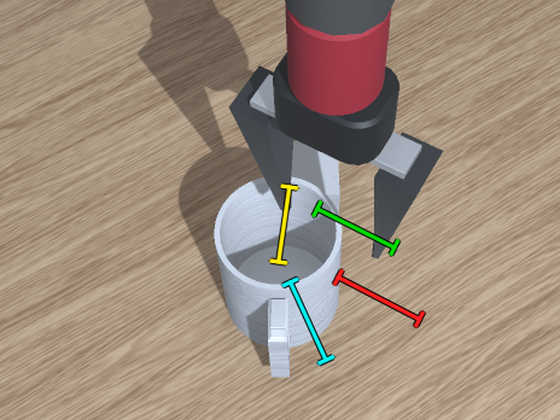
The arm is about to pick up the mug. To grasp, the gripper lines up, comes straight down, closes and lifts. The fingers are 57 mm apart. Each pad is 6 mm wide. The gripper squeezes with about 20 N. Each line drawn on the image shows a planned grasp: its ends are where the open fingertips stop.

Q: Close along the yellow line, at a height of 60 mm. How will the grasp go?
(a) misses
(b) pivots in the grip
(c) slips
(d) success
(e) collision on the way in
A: d
